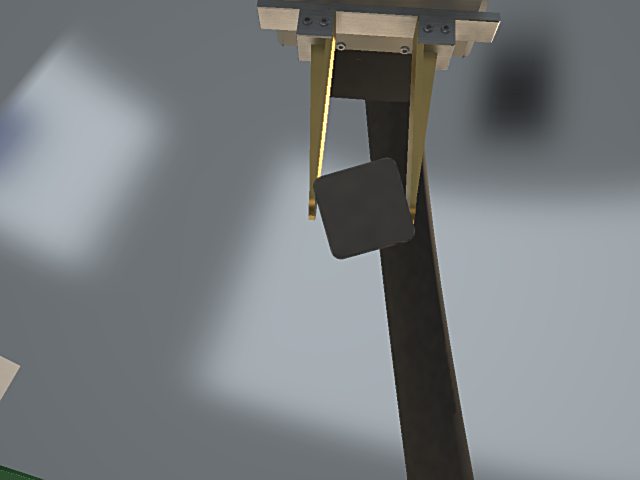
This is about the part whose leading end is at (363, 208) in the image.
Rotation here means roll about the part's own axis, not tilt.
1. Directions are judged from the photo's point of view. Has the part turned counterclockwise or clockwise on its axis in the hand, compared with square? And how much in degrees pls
20° counterclockwise

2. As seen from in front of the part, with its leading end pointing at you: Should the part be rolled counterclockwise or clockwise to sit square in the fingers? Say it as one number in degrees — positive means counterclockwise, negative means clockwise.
-20

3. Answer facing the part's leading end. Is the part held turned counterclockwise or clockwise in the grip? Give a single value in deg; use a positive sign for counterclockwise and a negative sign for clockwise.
20
